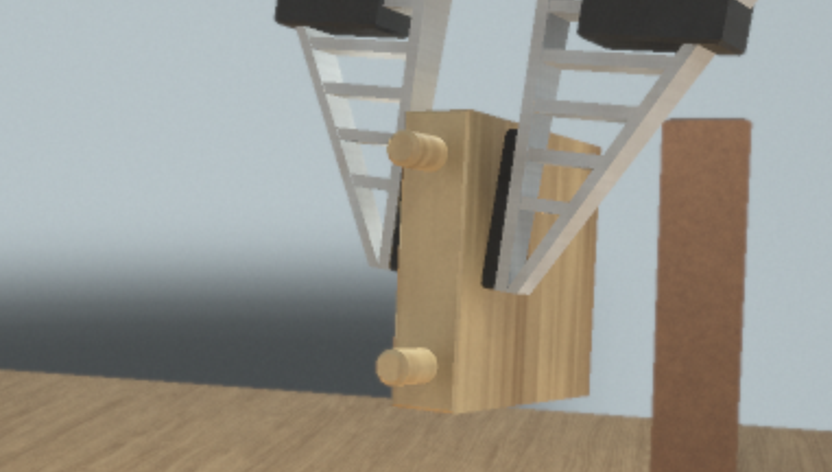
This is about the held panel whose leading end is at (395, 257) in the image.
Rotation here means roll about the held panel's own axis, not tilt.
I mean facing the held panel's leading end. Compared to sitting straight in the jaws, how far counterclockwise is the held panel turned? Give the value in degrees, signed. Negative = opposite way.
+7

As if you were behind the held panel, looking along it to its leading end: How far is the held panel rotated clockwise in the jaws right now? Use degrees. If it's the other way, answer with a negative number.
+7

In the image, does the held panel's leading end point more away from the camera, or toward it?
Toward

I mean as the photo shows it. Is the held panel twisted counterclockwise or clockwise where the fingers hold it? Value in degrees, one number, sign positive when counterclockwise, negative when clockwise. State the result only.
+7
